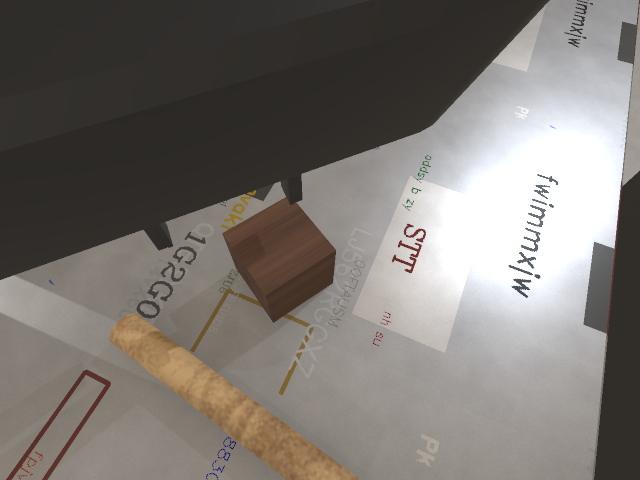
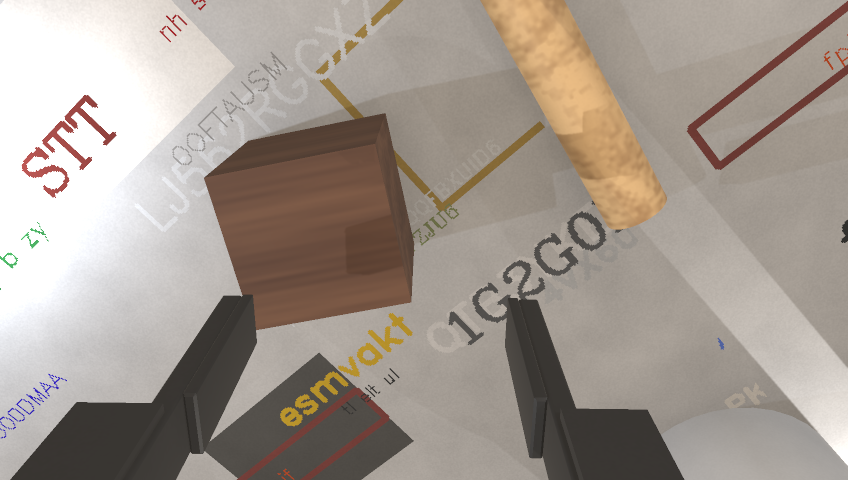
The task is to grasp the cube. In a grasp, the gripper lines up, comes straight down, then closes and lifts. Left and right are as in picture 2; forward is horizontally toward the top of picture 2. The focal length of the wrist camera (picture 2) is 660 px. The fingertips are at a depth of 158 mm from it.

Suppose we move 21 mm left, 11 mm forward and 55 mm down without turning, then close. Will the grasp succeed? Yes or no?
Yes

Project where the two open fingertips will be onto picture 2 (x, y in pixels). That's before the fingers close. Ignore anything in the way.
(227, 205) and (420, 208)

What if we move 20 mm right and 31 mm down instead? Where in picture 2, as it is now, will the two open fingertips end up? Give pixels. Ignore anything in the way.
(351, 268) and (563, 271)

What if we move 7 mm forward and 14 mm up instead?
(236, 322) and (514, 325)
